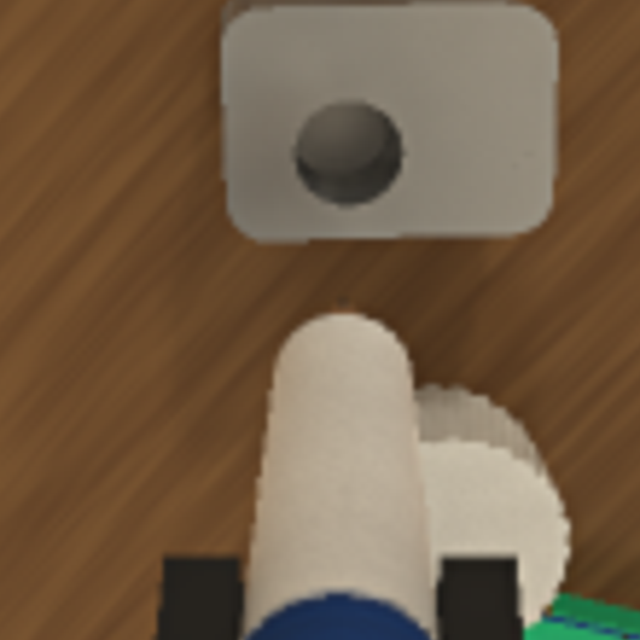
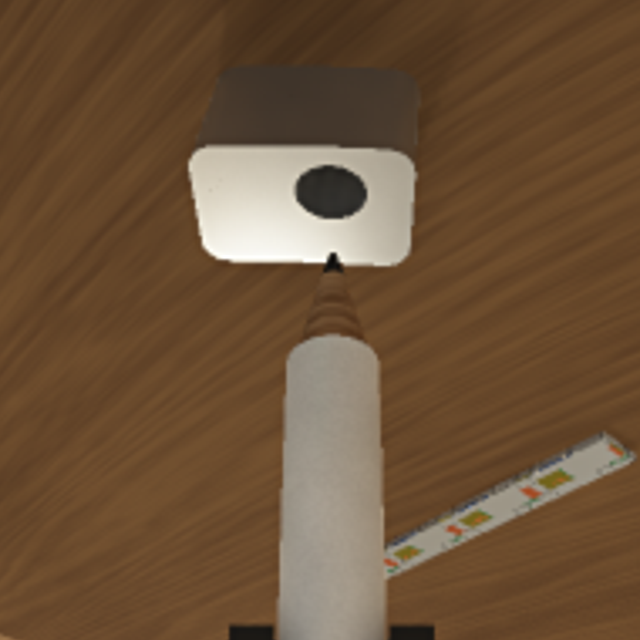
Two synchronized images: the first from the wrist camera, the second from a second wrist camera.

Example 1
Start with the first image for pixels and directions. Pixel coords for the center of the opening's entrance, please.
(348, 153)
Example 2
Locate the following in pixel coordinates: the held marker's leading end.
(343, 306)
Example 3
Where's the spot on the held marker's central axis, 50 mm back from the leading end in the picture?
(342, 441)
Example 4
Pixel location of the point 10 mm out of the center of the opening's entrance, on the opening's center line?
(354, 166)
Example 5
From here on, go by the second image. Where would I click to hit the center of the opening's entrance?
(330, 193)
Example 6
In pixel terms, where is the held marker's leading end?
(333, 254)
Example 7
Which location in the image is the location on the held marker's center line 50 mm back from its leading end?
(332, 454)
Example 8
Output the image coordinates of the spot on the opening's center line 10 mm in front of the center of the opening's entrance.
(326, 218)
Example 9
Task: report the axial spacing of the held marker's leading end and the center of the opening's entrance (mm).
38 mm
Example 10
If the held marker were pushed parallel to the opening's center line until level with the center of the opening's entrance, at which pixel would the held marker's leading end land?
(347, 148)
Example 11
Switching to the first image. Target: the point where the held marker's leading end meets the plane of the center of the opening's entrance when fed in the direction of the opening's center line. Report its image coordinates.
(325, 237)
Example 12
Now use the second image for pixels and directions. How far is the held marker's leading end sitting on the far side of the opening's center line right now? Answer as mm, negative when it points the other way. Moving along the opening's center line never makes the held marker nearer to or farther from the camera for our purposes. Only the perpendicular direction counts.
-15
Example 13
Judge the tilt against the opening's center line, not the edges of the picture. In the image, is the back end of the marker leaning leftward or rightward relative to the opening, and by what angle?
Rightward, 4.8°
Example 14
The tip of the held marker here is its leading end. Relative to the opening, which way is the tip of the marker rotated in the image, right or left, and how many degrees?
Left, 4.8 degrees
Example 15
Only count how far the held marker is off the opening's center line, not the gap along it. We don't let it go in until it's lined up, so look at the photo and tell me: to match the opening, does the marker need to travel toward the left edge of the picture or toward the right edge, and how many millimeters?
Toward the left edge, 2 mm
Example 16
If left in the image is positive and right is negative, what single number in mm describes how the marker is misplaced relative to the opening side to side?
-2 mm
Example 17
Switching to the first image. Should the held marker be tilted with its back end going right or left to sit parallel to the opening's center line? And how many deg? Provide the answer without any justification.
Right, 4.8°
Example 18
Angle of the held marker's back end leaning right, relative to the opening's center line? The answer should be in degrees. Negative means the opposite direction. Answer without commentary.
-4.8
